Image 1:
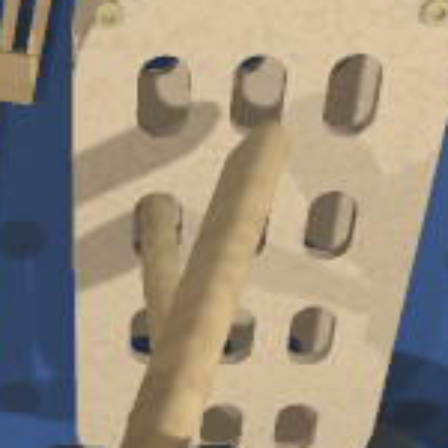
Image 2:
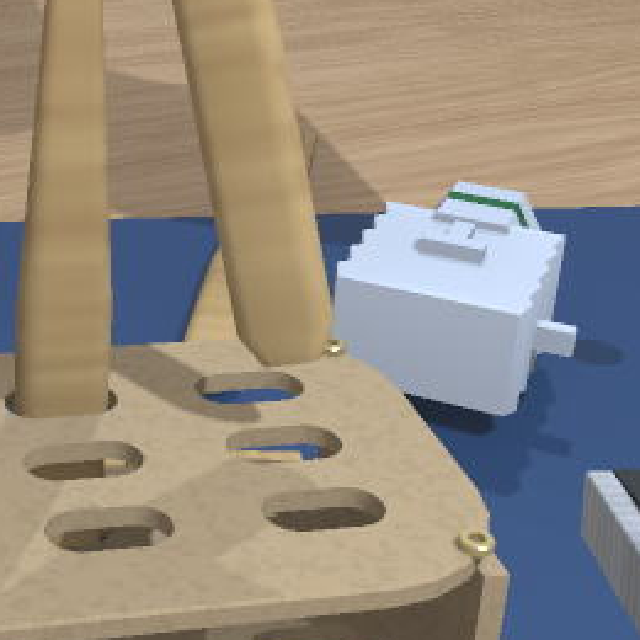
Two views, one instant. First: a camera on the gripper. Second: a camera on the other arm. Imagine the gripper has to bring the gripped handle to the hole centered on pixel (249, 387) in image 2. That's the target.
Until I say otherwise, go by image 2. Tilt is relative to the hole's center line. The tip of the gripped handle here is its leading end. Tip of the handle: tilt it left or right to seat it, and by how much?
Left by 16°
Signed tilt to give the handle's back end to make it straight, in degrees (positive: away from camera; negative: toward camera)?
-15°
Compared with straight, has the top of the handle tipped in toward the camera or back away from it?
It has tipped 15 degrees back away from the camera.
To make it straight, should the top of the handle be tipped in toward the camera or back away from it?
It should be tipped 15 degrees in toward the camera.
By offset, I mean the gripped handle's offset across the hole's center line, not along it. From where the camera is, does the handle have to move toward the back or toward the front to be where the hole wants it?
back
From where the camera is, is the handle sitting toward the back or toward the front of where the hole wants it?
front
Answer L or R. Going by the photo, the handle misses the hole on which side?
R
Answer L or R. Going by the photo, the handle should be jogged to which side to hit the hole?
L
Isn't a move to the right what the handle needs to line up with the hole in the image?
No
